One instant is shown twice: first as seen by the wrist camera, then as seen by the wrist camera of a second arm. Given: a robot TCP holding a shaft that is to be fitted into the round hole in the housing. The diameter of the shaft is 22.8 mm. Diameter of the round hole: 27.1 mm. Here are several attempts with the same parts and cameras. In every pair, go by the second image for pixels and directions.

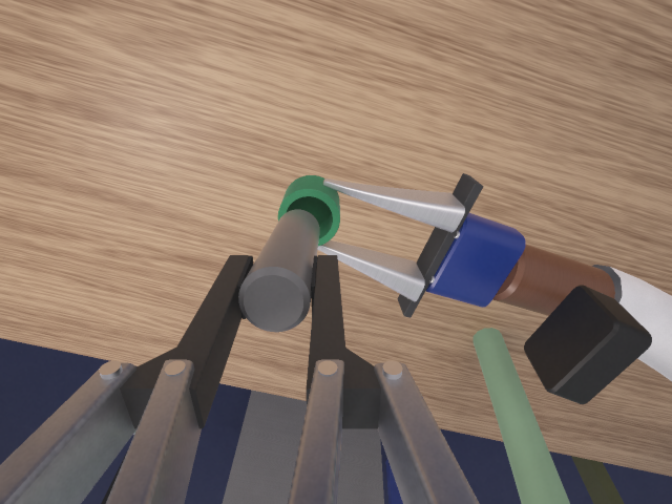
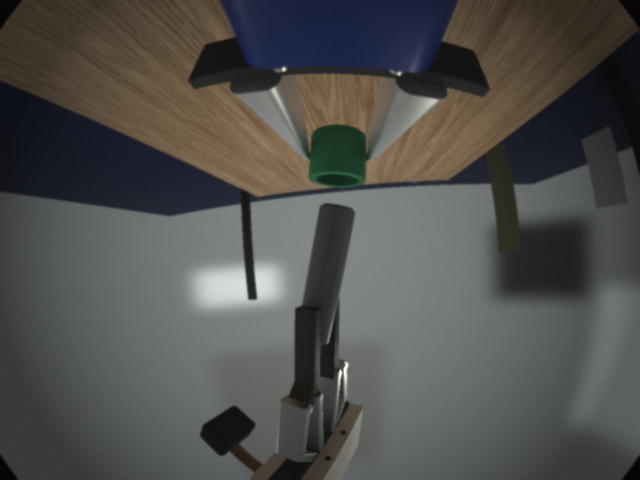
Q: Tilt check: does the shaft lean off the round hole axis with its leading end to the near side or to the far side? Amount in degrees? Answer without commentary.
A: 3° to the near side
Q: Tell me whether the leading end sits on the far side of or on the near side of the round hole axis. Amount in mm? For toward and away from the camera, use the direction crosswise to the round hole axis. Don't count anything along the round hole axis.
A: 4.3 mm to the far side
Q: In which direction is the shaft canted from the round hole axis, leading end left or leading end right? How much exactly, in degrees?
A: 8° right
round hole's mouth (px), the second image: (337, 180)
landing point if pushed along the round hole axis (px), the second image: (339, 182)
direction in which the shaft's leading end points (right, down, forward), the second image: [0.18, -0.98, -0.05]
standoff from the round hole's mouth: 15.6 mm

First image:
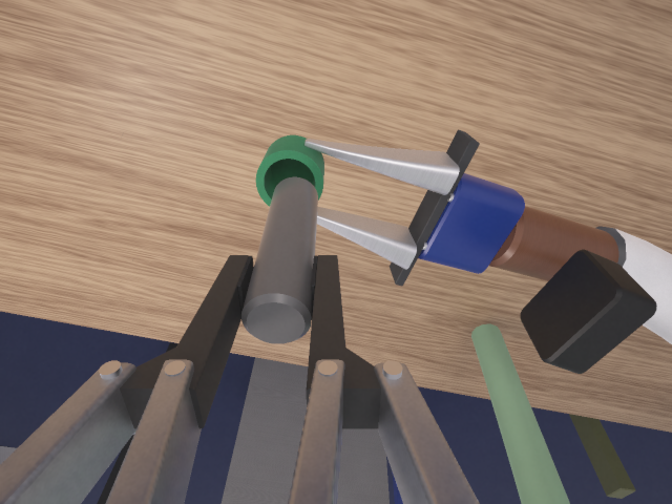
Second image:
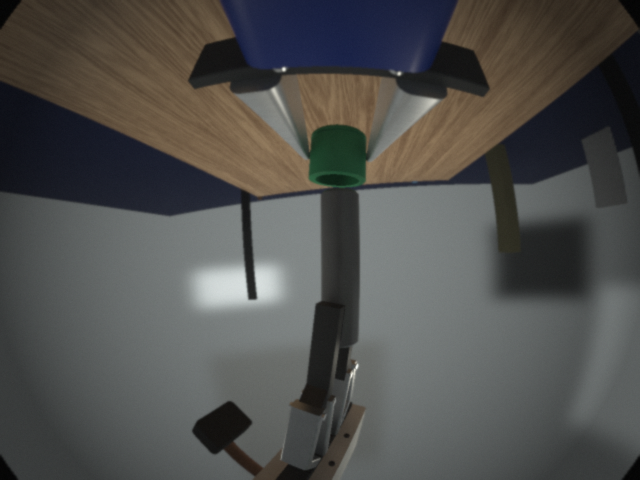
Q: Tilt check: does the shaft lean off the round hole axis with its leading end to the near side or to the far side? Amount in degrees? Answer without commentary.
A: 2° to the far side
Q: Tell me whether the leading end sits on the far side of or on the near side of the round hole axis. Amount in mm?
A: 4.8 mm to the near side
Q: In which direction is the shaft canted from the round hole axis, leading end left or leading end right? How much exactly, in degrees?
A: 3° left
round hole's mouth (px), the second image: (337, 180)
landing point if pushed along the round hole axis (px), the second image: (340, 178)
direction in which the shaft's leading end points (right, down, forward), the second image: [0.00, -1.00, 0.04]
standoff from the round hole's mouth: 8.2 mm
